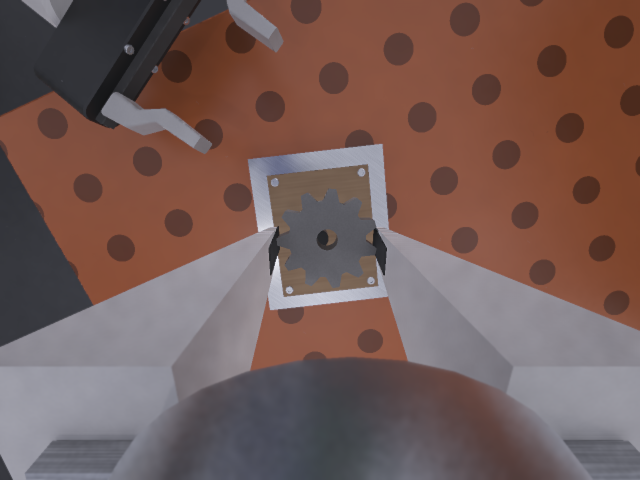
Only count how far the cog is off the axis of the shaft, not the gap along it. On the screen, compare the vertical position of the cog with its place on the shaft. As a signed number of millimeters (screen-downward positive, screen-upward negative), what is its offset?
-2.3 mm
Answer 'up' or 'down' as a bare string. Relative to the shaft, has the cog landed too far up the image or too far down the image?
up
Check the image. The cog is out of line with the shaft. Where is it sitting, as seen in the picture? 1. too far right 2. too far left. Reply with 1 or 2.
1
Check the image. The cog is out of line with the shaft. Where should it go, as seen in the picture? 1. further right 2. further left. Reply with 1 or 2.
2
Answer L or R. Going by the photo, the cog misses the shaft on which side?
R
